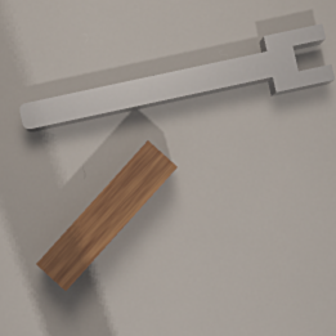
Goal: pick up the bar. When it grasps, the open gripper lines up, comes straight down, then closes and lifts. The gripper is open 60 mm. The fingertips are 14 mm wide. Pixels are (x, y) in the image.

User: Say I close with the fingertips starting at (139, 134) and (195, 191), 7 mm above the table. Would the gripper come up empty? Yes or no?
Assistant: No
